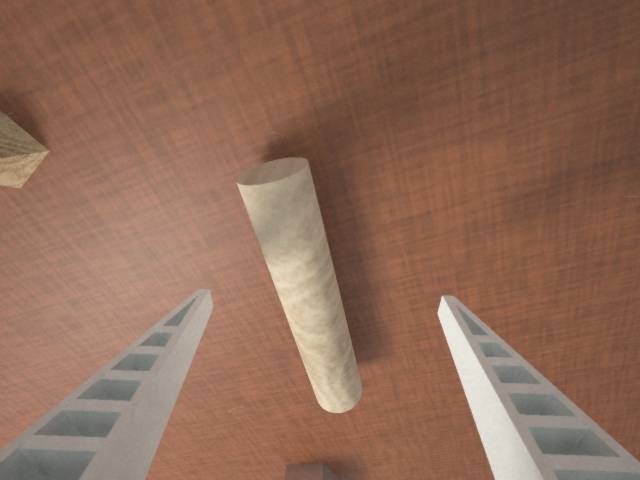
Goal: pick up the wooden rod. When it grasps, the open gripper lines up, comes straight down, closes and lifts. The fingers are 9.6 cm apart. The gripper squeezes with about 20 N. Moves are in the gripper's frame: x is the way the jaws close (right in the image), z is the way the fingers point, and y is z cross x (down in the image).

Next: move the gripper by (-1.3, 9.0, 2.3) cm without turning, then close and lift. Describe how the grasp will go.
It's held firmly, and lifts cleanly.
